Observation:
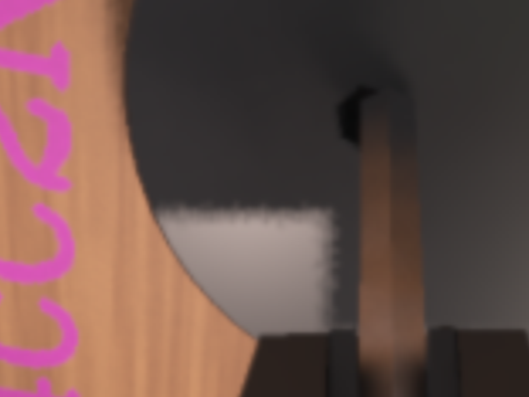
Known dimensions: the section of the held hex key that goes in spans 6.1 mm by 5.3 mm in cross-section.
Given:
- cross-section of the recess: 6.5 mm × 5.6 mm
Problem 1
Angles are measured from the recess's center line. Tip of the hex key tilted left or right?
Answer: Left
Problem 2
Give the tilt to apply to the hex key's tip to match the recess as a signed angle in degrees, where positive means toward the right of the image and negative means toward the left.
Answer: +4°
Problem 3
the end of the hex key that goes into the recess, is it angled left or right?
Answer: left
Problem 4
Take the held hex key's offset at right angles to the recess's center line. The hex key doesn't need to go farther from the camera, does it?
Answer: Yes, it does.
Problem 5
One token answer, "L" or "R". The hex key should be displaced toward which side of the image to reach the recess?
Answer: L
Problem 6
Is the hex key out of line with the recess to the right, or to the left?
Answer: right
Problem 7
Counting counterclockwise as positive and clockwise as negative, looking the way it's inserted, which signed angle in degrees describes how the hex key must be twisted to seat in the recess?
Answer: 6°
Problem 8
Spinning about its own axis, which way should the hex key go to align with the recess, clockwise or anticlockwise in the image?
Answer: It should go anticlockwise.
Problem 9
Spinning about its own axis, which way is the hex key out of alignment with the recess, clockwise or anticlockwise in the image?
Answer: It's out clockwise.
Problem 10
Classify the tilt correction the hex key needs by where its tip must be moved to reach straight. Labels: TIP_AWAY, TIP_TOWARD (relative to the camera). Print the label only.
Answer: TIP_AWAY
